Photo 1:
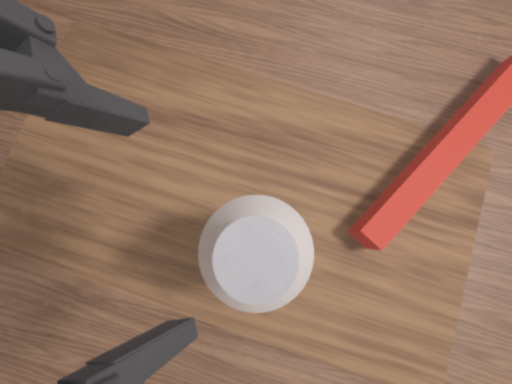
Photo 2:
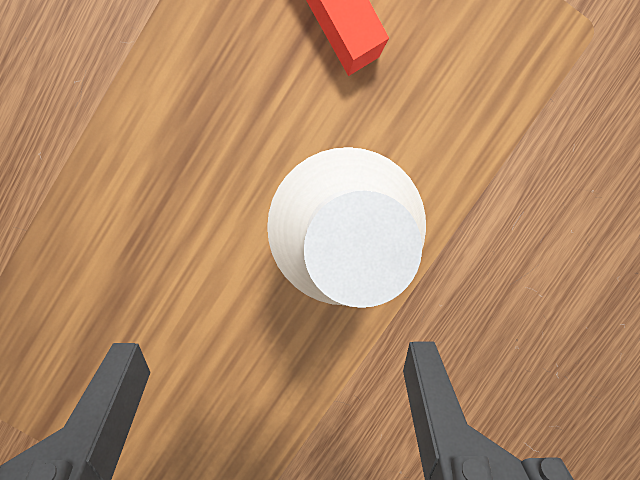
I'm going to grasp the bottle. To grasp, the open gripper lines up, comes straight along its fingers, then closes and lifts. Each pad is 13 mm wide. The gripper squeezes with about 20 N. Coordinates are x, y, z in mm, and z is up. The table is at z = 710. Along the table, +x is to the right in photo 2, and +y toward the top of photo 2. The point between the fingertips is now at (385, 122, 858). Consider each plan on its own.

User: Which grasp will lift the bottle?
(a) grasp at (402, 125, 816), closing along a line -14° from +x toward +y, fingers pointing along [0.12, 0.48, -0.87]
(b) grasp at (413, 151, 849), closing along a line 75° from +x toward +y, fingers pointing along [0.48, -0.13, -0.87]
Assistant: (b)

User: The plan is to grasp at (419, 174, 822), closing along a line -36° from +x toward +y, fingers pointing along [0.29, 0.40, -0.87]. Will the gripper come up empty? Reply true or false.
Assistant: false

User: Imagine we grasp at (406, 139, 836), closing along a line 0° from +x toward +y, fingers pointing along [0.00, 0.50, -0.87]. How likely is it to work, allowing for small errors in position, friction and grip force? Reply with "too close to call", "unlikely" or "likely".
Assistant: unlikely
